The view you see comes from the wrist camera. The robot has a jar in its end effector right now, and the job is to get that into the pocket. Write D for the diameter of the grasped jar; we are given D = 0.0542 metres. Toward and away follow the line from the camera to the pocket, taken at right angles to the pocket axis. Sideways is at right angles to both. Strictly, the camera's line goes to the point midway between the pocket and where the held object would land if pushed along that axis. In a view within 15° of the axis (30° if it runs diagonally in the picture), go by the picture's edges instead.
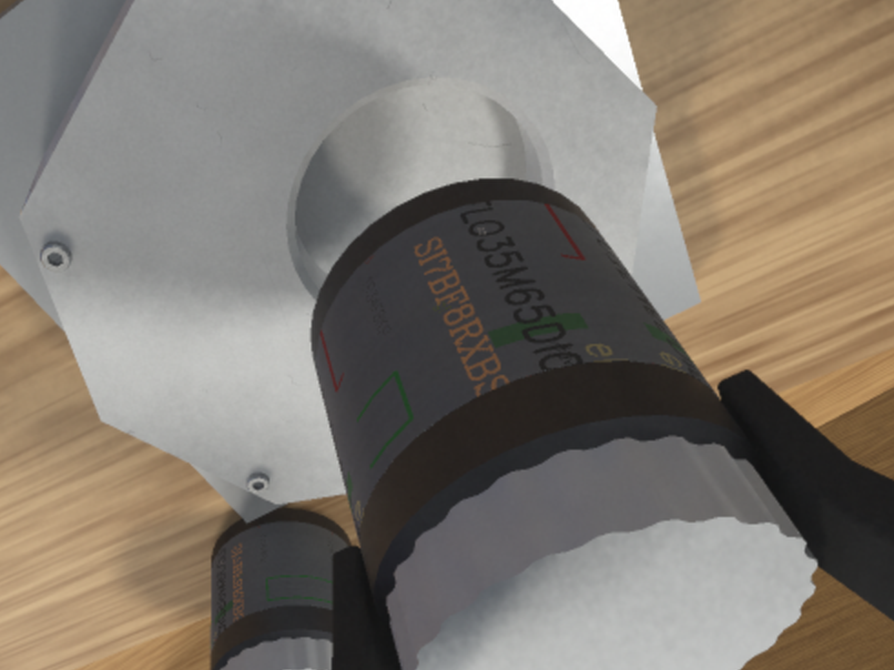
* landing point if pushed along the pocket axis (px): (412, 208)

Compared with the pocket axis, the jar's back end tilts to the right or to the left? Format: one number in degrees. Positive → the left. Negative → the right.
-1

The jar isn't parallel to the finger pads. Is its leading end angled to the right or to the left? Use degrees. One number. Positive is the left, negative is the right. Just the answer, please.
1
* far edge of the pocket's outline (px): (459, 318)
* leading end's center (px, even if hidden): (455, 313)
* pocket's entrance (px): (420, 221)
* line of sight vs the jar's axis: 41 degrees

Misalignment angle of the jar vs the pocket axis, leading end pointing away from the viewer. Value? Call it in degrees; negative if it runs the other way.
-7

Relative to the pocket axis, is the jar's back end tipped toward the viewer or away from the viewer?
away
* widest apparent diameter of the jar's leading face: 287 px
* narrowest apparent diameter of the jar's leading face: 211 px
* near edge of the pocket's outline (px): (372, 104)
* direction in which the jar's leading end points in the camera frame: [-0.16, -0.74, 0.65]

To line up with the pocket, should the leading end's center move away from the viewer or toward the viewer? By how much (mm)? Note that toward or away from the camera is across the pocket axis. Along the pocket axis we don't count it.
away, 3.7 mm

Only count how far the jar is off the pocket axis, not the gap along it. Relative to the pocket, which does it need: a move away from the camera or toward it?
away
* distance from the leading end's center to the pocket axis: 3.7 mm
